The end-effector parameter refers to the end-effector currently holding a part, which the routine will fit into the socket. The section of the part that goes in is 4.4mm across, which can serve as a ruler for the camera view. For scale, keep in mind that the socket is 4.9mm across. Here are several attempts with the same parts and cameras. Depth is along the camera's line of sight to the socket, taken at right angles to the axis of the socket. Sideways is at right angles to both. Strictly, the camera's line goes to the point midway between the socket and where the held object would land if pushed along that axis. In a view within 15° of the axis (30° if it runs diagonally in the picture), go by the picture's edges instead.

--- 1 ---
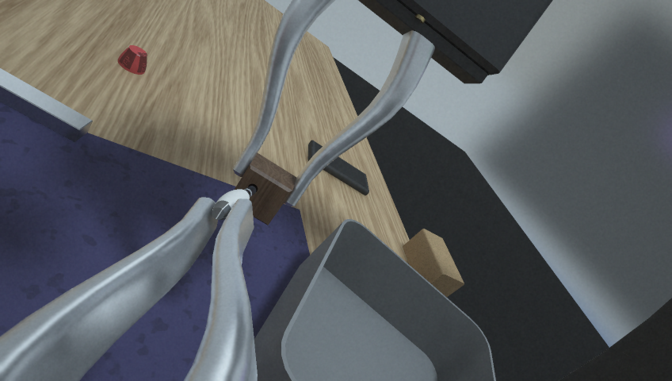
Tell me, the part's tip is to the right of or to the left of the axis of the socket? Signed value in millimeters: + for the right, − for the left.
0.1

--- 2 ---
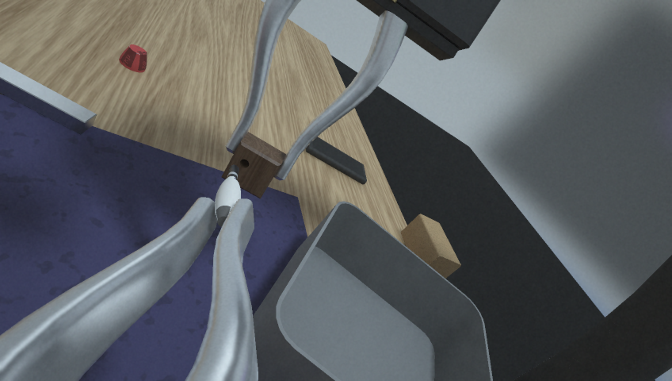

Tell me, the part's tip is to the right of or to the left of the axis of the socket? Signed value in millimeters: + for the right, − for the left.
0.7

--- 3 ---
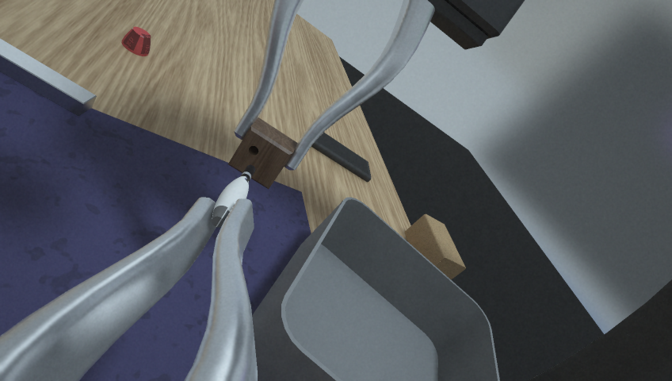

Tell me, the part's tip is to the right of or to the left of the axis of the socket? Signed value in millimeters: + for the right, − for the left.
0.8

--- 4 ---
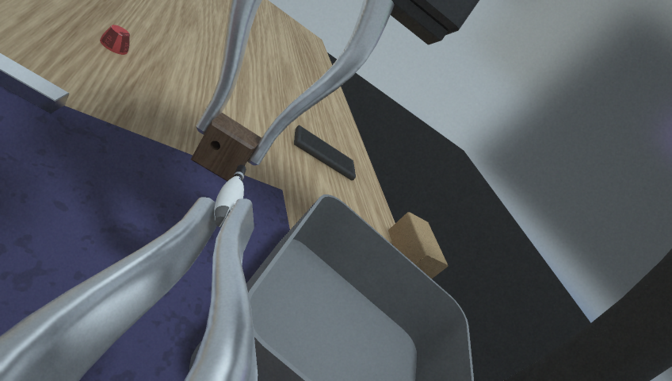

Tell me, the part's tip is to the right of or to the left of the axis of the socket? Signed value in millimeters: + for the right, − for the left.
15.1
